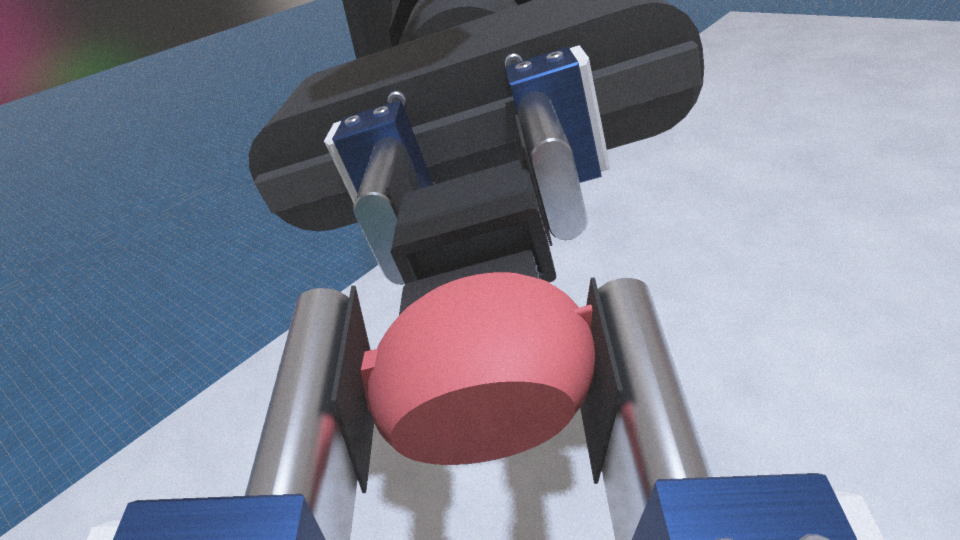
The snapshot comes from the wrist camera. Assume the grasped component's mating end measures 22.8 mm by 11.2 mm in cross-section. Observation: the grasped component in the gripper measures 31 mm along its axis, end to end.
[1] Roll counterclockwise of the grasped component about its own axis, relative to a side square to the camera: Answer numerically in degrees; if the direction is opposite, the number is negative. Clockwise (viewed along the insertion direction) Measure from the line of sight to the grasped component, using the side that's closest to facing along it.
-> 15
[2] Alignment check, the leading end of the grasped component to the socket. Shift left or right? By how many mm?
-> 0.0 mm
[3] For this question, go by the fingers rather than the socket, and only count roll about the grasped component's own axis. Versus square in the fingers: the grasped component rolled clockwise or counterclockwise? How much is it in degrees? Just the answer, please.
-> 16° counterclockwise
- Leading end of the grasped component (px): x=476, y=291
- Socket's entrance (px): x=475, y=264
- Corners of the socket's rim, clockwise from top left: x=406, y=256, x=527, y=222, x=542, y=273, x=427, y=303
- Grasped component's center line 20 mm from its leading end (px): x=479, y=369
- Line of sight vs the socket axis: 32°
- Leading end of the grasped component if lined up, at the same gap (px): x=476, y=291
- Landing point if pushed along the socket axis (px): x=475, y=264
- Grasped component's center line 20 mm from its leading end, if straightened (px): x=478, y=369
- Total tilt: 0°
